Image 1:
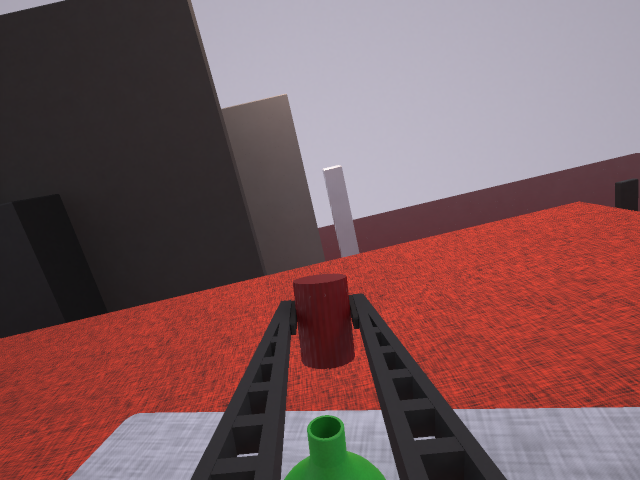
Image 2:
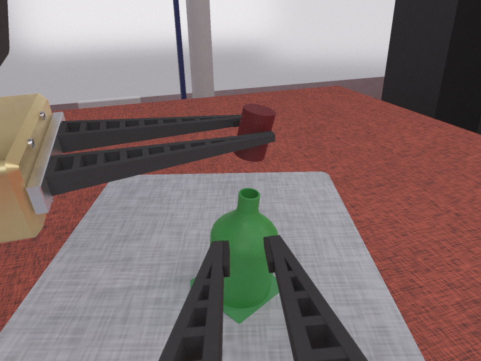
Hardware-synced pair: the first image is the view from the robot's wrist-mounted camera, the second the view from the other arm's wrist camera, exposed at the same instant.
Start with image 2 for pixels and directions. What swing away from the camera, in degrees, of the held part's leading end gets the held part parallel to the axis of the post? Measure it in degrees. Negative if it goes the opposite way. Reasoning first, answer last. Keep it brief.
Leading end at (249, 154)
20 mm back along its center line: (256, 124)
If it were straight, that would be at (252, 124)
The difference has a component of 0.6 px farther from the camera
At about 0.65 px/mm, that's 0.6 / 0.65 = 0.9 mm
Its back end leans asin(0.9 / 20) = 3° that way, so its leading end points closer to the camera
Answer: 3

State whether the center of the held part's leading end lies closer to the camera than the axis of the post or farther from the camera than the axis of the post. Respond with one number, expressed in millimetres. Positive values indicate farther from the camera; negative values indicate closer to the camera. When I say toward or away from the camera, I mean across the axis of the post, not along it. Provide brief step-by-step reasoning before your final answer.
Image 2: leading end at (249, 154), post at (249, 193)
Image 1: leading end at (328, 357), post at (325, 427)
Let g be the gap along the axis, d the offset away from image 2's camera, and s the offset to the right in image 2
s ≈ -3.0 mm
In image 2 it looks 23.8 mm out along the axis: 0.84 g + 0.54 d = 23.8
In image 1 it looks 3.7 mm across the axis (right is positive): -0.93 d + 0.37 s = 3.7
Solving: g = 31.7 mm, d = -5.2 mm
Answer: -5.2
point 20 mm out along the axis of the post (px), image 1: (320, 380)
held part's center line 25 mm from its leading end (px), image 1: (320, 289)
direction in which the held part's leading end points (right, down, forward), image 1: [0.11, 0.99, 0.06]
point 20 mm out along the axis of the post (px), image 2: (252, 167)
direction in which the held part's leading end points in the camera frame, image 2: [-0.20, 0.86, 0.47]
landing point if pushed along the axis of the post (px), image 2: (244, 197)
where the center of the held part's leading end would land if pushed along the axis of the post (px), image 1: (336, 434)

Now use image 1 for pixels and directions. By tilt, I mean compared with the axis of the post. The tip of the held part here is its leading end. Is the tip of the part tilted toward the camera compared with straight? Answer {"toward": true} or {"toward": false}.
{"toward": true}

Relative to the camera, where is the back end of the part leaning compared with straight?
Away from the camera

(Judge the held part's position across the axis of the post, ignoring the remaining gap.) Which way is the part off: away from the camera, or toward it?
toward

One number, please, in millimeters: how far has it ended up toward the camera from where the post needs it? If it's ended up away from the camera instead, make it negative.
+4.6 mm
